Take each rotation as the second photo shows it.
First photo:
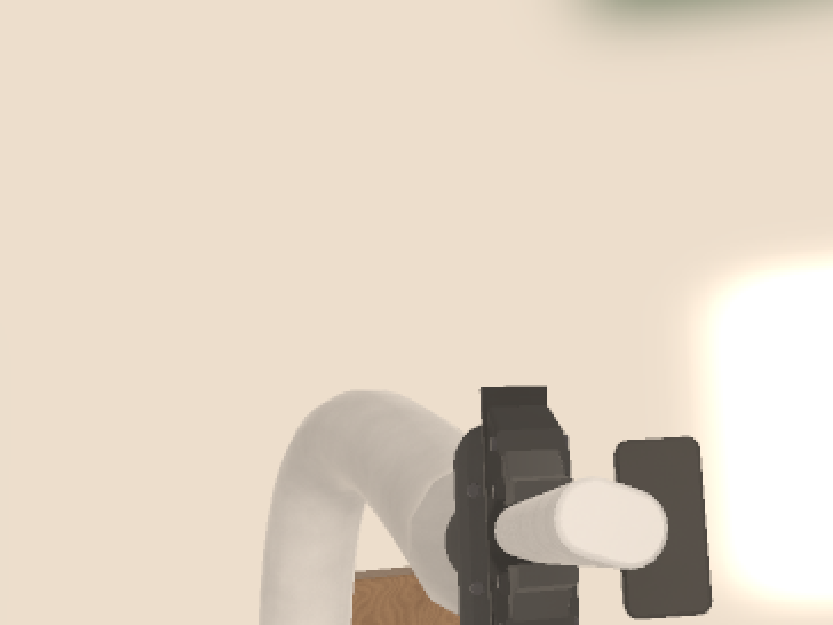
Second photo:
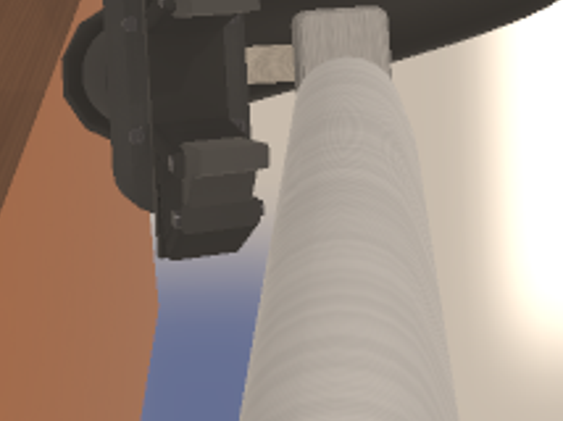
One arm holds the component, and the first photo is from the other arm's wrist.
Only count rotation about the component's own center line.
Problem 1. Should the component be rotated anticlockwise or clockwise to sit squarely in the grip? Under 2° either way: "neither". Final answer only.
Clockwise
